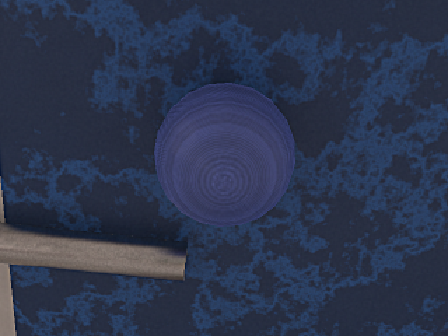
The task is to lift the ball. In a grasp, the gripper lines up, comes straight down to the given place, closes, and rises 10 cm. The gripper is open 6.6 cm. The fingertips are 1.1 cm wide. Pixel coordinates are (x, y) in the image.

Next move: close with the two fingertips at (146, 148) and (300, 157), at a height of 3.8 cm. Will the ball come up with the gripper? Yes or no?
Yes
